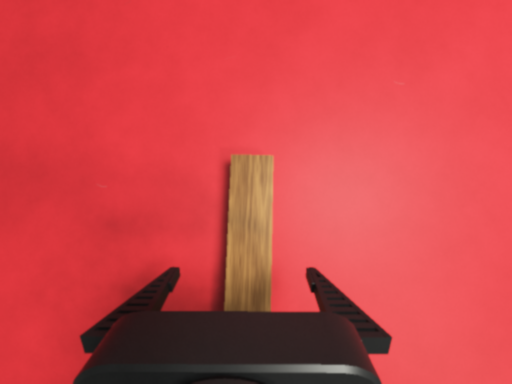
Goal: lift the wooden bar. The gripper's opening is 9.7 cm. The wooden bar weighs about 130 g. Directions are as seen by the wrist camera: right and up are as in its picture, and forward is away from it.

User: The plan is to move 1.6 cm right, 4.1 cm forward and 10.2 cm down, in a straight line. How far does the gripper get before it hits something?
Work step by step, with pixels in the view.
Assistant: Path of the gripper's tip: (242, 271) to (261, 363)
Height above the table: 7.1 cm to 1.6 cm
Nothing is in the way.
Answer: All the way
